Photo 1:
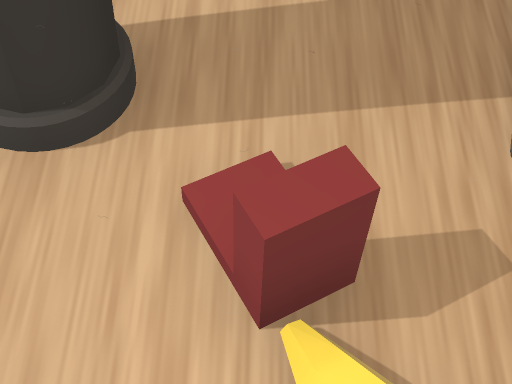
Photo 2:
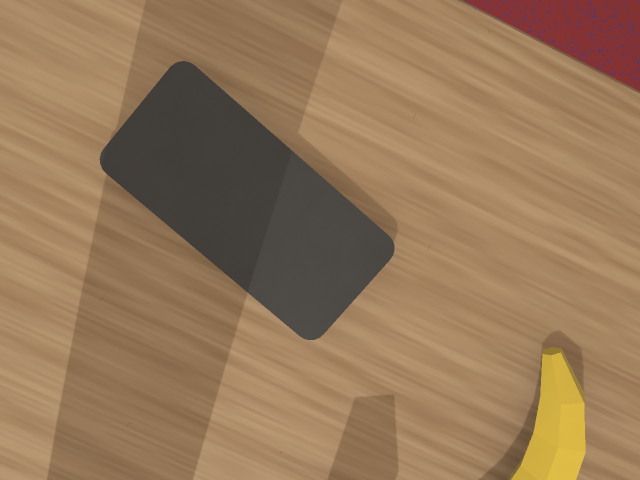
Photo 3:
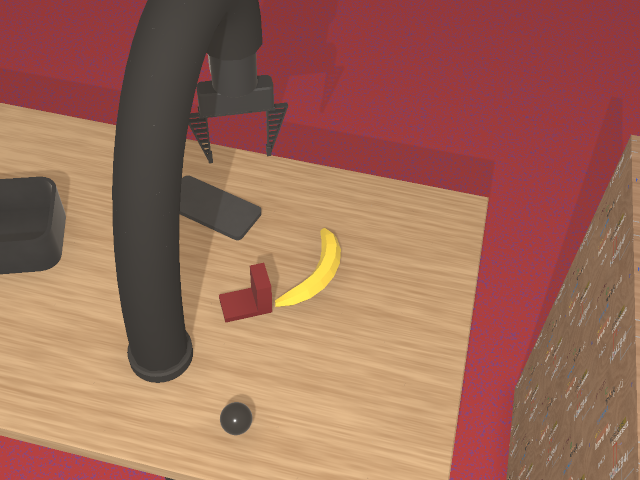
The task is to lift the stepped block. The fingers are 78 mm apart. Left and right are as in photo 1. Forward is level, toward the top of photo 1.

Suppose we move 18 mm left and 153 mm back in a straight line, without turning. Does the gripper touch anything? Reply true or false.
false
